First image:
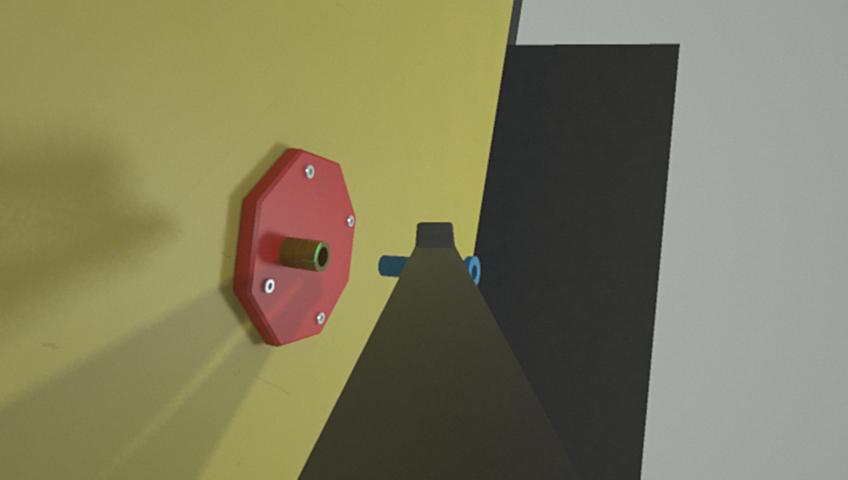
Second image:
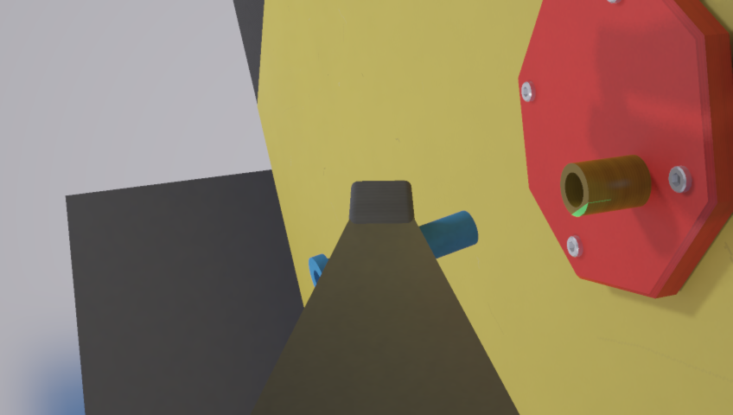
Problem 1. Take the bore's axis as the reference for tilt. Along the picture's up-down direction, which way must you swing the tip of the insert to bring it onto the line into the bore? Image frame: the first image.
Upward

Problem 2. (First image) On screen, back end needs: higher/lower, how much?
Lower, 3°

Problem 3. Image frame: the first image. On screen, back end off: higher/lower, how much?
Higher, 3°

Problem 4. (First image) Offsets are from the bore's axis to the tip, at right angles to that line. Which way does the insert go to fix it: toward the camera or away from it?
Away from the camera, 5 mm.

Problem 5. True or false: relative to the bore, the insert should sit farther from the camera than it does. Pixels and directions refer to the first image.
True

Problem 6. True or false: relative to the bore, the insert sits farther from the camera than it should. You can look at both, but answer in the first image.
False

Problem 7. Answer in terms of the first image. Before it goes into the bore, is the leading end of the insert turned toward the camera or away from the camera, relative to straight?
away

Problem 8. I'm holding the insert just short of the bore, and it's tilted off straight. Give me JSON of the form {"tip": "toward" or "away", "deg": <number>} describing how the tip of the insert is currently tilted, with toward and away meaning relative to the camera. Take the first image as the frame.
{"tip": "away", "deg": 10}

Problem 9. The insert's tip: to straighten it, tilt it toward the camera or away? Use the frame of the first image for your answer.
Toward, by 10°.
